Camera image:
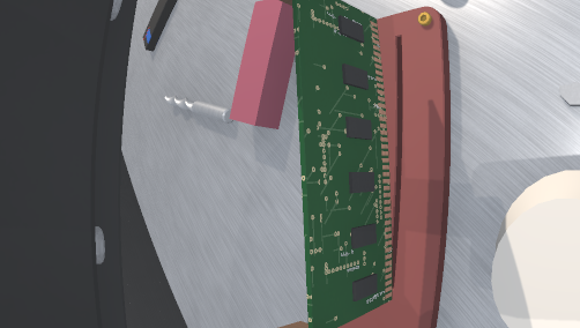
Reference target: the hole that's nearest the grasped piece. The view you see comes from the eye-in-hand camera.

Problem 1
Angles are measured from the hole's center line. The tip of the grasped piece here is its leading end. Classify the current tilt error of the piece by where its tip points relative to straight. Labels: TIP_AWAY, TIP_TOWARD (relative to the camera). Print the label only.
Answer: TIP_AWAY

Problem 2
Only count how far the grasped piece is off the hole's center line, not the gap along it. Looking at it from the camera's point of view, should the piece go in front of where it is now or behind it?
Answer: behind

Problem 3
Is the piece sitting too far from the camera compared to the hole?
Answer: No

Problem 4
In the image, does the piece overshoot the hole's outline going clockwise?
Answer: No.

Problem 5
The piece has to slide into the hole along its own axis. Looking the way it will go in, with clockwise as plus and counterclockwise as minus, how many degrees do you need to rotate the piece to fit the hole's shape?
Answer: +3°

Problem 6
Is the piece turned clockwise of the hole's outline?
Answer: No.

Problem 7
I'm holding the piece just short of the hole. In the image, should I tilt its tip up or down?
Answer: Down
